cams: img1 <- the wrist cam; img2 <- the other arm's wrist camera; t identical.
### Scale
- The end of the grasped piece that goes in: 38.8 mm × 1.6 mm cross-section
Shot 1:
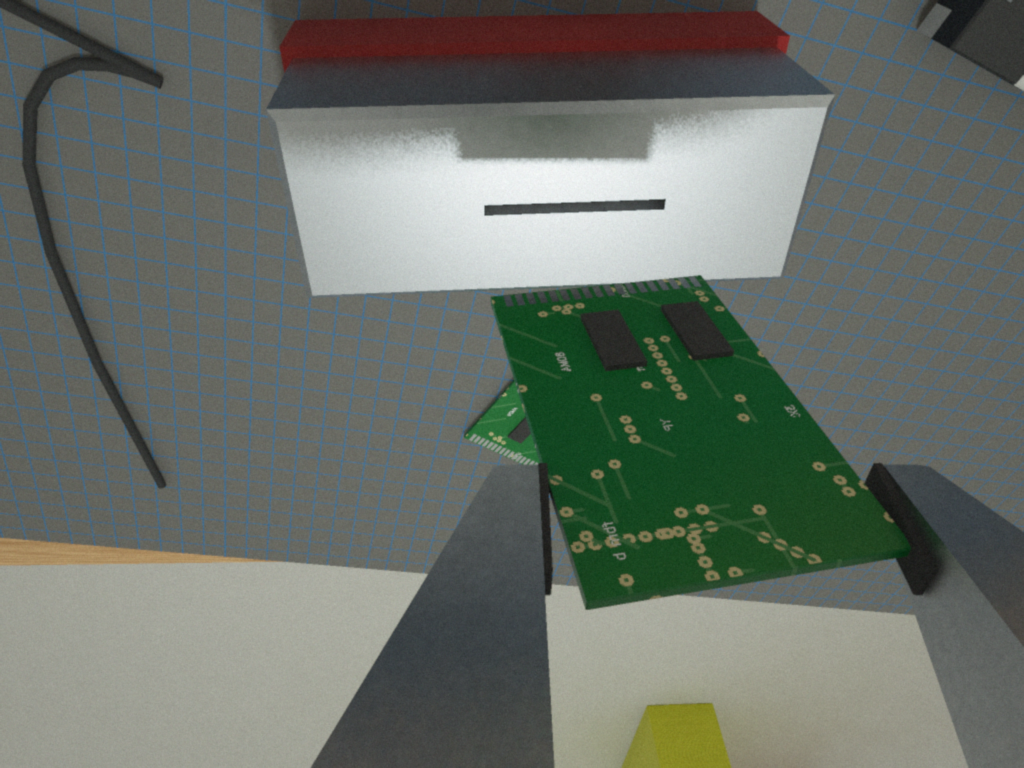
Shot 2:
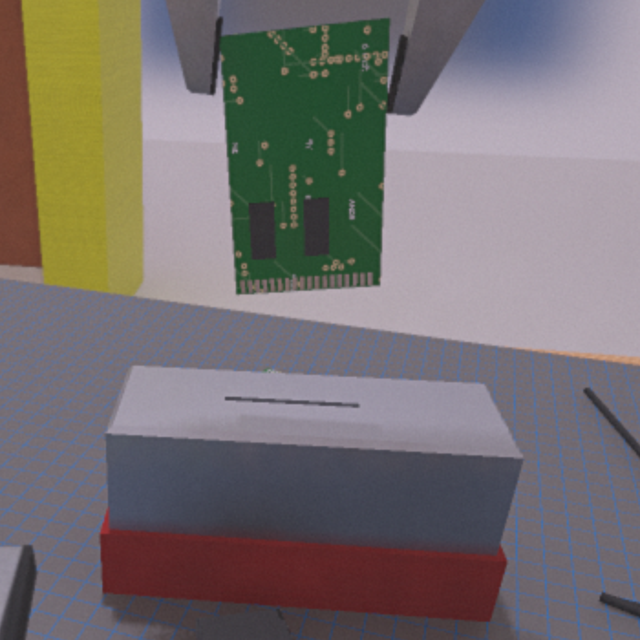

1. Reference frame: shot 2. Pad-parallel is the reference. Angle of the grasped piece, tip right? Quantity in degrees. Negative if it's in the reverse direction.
11
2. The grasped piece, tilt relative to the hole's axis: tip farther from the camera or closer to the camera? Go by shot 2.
Farther
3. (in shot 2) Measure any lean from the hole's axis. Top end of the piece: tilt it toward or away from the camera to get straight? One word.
away
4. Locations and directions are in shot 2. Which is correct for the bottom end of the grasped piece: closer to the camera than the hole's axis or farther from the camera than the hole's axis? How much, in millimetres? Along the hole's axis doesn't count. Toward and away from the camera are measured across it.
Closer, 1.7 mm
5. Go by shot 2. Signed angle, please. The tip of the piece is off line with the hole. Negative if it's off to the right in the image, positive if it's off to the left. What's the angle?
-6°
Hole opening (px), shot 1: (575, 207)
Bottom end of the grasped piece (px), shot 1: (597, 288)
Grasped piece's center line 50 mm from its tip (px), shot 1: (707, 490)
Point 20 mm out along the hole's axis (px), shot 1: (589, 253)
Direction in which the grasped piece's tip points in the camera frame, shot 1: [-0.19, -0.61, 0.77]
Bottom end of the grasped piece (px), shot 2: (307, 289)
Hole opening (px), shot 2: (291, 401)
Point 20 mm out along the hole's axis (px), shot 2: (297, 339)
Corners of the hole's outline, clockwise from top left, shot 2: (225, 396), (358, 403), (359, 407), (224, 400)
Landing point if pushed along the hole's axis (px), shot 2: (295, 404)
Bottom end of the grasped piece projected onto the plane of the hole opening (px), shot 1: (570, 199)
